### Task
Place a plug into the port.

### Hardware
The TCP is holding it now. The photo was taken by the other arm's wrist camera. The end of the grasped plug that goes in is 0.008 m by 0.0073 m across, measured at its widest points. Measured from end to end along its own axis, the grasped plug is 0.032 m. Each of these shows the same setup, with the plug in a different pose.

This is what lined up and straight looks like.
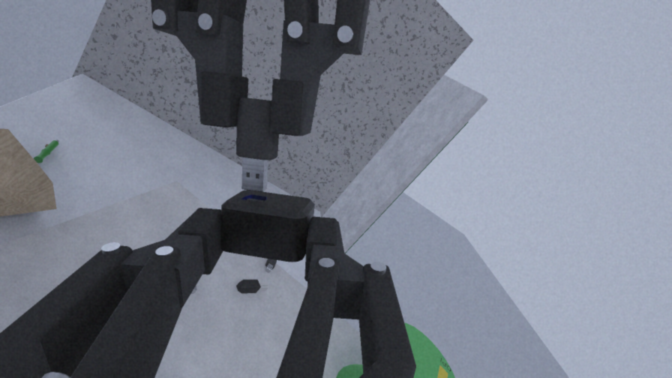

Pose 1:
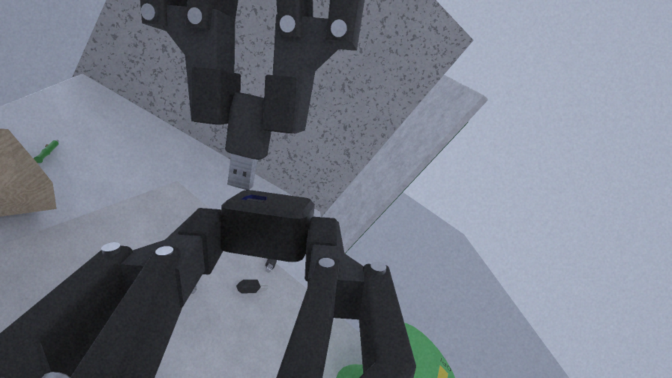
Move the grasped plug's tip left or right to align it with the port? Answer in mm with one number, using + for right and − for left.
5
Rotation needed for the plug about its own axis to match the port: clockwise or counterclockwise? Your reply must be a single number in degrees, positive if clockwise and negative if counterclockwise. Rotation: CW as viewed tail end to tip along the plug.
0
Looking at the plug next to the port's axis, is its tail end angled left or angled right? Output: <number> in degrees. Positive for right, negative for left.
6
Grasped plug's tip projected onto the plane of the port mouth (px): (241, 198)
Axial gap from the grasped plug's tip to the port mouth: 5 mm

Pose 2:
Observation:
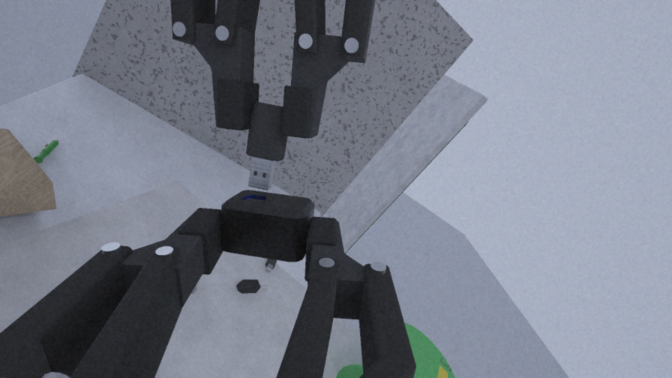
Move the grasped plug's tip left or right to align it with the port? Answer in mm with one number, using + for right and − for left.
-2
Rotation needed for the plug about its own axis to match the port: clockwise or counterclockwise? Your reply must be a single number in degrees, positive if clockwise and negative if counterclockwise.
1
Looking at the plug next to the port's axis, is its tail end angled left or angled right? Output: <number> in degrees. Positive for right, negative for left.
5
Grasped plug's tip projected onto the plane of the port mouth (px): (260, 192)
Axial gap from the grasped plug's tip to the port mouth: 2 mm

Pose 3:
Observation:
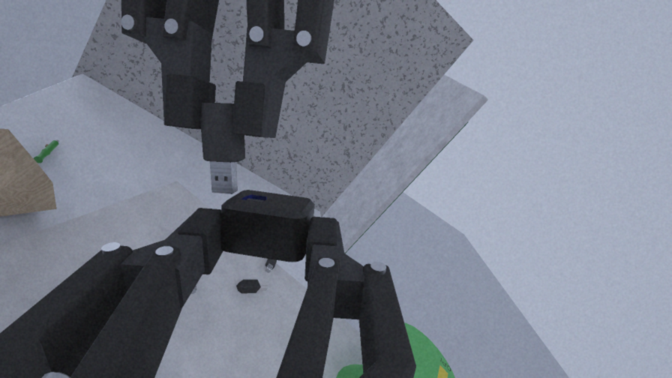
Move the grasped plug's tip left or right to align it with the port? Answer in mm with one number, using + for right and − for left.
10
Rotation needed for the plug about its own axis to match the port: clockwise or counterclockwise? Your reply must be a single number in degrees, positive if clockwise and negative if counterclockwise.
0
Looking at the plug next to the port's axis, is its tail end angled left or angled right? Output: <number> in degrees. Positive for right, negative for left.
-4
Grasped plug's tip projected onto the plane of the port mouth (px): (226, 194)
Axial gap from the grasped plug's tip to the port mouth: 1 mm

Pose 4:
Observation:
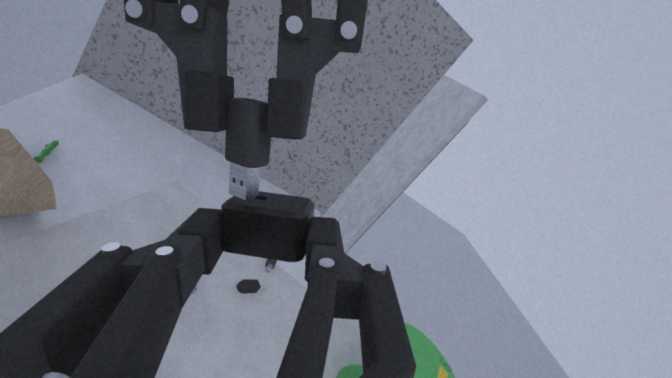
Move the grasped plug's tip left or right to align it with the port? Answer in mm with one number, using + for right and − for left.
4
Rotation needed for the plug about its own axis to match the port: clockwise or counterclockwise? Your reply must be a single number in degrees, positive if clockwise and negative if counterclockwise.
-23
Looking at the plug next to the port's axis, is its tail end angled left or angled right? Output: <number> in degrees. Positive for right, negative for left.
1
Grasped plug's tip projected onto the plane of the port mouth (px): (244, 204)
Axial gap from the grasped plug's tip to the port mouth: 3 mm

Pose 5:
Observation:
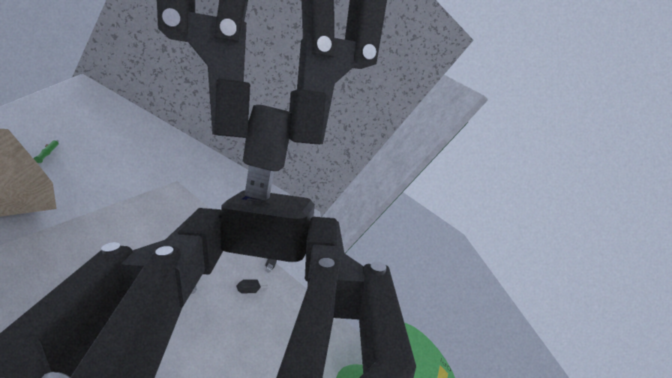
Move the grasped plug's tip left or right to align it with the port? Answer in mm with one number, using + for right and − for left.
-1
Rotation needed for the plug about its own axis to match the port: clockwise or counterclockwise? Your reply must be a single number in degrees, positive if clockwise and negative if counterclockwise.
0
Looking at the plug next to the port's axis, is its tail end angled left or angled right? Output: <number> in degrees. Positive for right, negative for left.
6
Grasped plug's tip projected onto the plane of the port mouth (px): (258, 199)
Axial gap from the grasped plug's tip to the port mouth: 2 mm

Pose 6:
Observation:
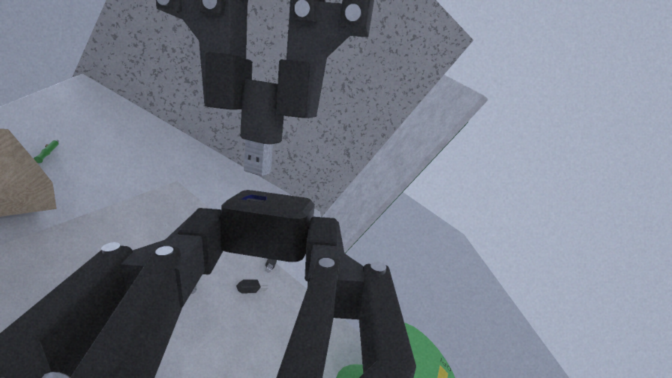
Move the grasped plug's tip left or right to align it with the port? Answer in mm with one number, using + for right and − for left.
-1
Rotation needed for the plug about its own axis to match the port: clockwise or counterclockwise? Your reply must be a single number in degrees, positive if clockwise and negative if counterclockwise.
-17
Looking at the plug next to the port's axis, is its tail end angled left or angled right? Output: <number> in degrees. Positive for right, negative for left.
1
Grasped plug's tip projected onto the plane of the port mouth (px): (257, 197)
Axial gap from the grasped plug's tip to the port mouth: 10 mm

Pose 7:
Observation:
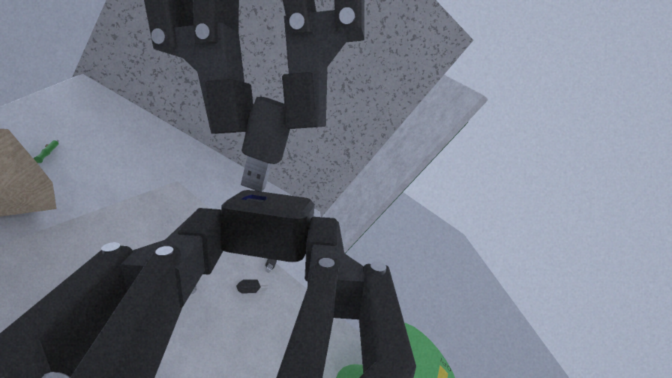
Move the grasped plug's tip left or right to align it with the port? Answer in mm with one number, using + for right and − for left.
1
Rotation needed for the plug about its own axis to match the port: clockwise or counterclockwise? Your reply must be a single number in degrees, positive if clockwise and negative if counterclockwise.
0
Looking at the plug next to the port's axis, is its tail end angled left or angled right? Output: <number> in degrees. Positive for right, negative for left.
11
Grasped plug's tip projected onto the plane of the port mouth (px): (253, 197)
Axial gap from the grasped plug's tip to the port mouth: 4 mm
